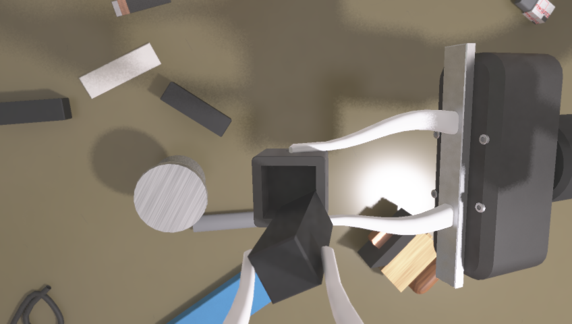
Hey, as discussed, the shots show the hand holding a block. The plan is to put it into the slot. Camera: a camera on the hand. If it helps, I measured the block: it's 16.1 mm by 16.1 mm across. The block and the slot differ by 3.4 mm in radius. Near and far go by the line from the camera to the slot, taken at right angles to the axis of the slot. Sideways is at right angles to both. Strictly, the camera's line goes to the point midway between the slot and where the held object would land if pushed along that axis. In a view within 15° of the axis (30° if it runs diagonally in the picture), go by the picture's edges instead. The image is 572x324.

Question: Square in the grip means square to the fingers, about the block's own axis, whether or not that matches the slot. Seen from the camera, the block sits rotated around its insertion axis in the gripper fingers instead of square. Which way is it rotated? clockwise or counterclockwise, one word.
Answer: counterclockwise
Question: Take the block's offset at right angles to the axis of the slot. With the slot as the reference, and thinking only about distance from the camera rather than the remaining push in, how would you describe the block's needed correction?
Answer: Closer to the camera
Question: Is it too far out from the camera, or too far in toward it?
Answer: Too far out from the camera, 5.4 mm.
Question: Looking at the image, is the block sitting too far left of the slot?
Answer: No
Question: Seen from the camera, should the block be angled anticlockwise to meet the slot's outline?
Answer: No
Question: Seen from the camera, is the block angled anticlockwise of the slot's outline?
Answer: Yes
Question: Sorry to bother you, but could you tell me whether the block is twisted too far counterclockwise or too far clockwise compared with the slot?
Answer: Counterclockwise
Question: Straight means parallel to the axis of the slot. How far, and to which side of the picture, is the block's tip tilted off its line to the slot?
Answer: 2° to the right
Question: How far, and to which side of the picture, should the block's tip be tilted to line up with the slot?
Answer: 2° to the left
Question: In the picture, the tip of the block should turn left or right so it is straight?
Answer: left
